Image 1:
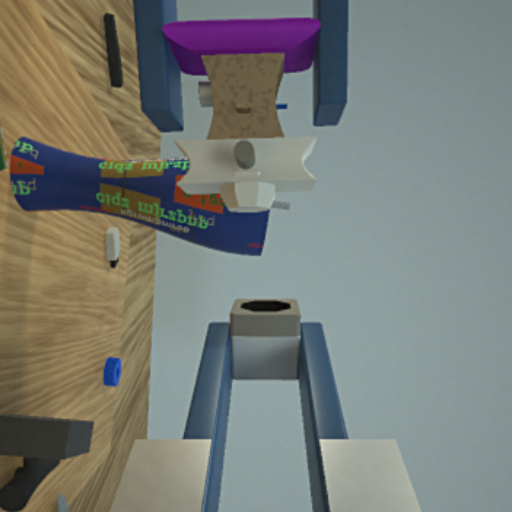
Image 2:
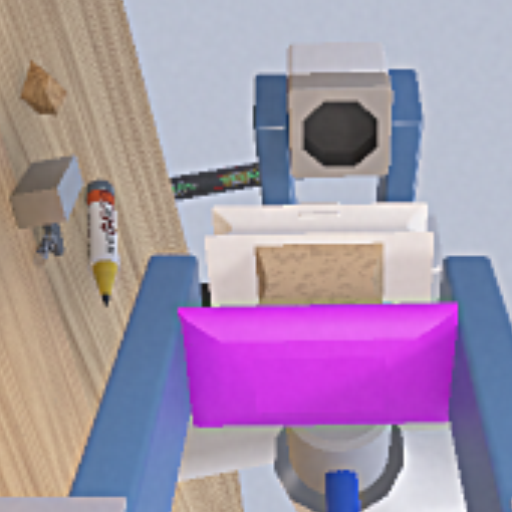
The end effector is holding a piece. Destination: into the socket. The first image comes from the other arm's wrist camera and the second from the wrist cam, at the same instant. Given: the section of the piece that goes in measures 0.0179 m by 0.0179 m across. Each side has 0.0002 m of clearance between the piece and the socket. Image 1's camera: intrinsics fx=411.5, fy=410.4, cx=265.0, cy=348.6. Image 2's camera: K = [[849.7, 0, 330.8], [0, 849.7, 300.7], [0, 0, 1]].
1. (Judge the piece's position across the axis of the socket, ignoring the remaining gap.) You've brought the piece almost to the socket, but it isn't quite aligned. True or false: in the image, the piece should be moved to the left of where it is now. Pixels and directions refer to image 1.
False
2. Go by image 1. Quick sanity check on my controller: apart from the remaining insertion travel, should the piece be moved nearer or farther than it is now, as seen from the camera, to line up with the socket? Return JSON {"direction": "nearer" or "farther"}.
{"direction": "farther"}
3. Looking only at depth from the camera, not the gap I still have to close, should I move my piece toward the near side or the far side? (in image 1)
Toward the far side.
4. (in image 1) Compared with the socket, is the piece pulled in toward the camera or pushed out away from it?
Pulled in
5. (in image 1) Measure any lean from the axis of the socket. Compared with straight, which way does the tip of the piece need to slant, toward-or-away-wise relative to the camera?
Away from the camera
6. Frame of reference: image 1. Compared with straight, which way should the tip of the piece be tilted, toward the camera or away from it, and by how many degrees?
Away from the camera, 8°
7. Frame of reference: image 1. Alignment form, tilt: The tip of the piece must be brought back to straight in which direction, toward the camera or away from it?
The tip must be brought back 8° away from the camera.
